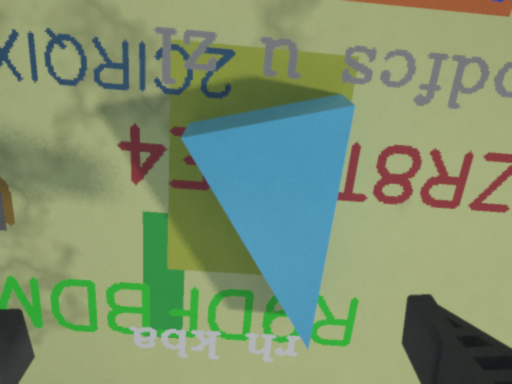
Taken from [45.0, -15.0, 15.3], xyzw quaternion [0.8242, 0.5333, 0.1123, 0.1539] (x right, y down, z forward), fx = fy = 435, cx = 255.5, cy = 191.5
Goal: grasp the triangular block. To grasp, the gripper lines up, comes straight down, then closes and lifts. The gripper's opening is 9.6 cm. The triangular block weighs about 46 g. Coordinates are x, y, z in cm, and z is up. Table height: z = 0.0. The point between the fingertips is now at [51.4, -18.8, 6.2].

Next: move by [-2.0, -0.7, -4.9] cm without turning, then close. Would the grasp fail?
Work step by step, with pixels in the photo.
Open fingertips: [44, 203] and [321, 194]
Their height above the table: 1.4 cm
Way in: a finger hits the triangular block at [340, 180].
Answer: Yes

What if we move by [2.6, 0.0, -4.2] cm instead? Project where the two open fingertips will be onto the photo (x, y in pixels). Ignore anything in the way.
[124, 306] and [385, 297]

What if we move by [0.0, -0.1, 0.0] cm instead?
[27, 335] and [400, 321]

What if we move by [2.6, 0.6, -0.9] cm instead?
[111, 371] and [437, 360]
